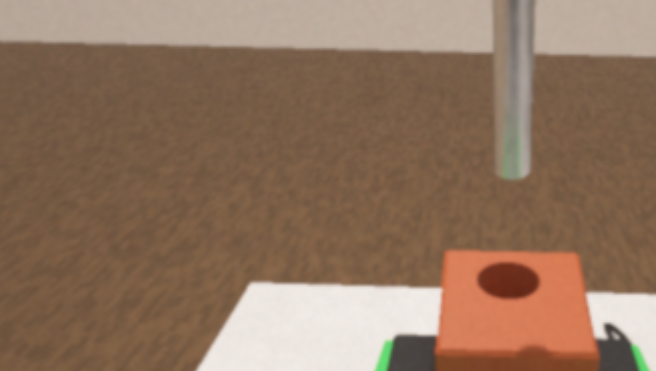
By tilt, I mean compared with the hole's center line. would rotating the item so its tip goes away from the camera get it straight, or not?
no

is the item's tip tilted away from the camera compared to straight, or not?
yes

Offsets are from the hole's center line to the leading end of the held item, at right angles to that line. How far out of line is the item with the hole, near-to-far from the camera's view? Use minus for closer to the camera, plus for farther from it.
-5 mm

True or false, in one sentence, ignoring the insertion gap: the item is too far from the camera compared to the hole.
False, it is not too far from the camera.

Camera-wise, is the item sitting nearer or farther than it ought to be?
nearer
